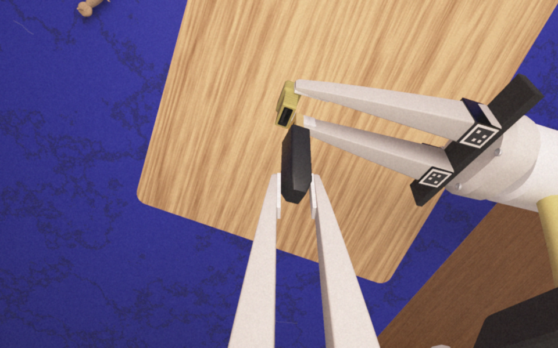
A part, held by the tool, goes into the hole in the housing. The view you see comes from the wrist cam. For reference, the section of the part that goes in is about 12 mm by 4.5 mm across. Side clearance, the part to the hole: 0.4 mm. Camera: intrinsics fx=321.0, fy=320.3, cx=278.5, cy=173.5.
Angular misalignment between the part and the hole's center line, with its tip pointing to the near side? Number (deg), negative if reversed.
3
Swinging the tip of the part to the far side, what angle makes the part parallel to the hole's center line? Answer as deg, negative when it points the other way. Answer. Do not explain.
3
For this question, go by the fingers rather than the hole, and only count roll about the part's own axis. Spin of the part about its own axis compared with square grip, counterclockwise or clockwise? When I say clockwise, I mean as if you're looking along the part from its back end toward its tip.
Clockwise
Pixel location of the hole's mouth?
(285,117)
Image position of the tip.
(295,121)
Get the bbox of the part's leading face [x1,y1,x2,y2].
[287, 112, 303, 129]
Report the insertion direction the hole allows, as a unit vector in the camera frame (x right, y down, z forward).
[0.13, -0.71, 0.69]
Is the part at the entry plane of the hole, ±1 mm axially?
Yes
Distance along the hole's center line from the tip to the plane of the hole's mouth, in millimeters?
0.5 mm
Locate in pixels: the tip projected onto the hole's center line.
(285,117)
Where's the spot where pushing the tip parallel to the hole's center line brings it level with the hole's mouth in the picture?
(295,120)
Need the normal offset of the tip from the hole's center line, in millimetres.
6.2
